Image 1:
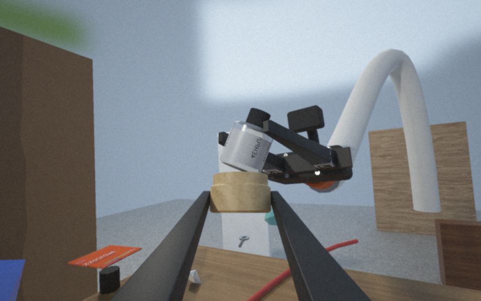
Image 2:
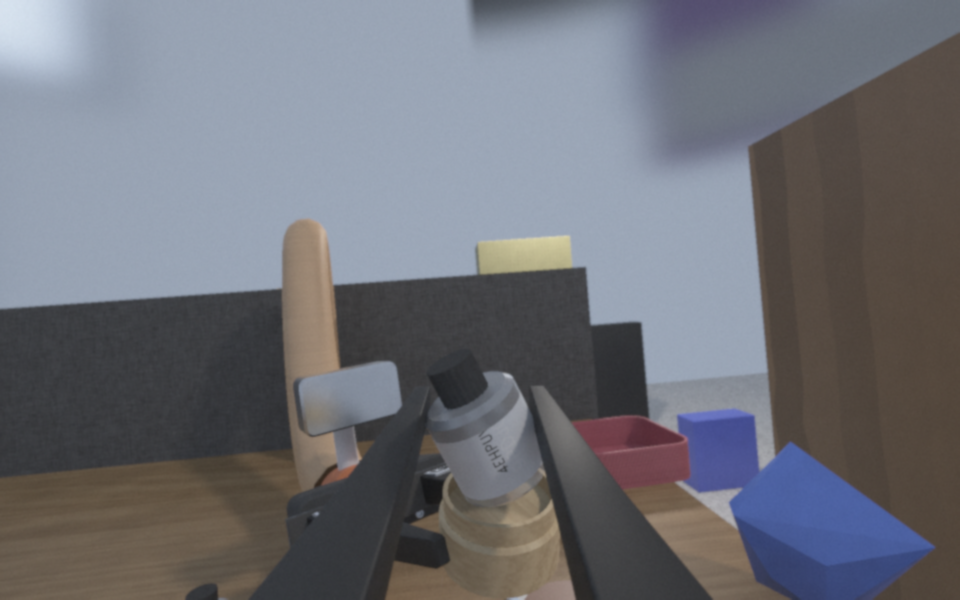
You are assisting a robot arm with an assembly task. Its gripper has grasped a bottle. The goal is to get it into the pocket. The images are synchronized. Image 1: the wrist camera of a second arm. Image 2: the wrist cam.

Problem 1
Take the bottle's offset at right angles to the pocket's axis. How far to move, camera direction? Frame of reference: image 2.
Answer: 1.9 mm away from the camera.
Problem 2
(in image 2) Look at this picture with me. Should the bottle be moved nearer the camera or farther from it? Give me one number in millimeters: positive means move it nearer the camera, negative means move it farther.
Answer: -1.9 mm
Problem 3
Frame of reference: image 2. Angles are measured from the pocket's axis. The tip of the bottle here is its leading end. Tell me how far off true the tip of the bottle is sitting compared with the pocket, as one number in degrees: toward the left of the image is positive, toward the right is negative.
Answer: -25.8°
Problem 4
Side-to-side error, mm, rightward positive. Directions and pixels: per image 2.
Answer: 2.9 mm
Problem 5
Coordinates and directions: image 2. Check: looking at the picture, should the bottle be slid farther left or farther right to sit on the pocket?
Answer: Farther left
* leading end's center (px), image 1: (238, 168)
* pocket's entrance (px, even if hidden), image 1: (240, 176)
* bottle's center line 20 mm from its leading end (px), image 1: (249, 142)
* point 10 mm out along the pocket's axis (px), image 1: (240, 162)
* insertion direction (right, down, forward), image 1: [0.00, 0.96, -0.27]
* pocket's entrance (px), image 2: (499, 487)
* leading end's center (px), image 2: (508, 475)
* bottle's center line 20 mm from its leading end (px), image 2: (481, 423)
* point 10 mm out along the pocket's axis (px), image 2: (499, 460)
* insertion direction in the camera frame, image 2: [0.00, 0.98, 0.20]
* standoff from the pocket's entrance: 5.9 mm
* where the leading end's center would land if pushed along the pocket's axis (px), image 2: (508, 491)
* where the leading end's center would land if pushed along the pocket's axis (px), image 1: (238, 177)
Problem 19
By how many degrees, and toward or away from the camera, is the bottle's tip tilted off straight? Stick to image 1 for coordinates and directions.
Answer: 15.1 degrees, away from the camera.
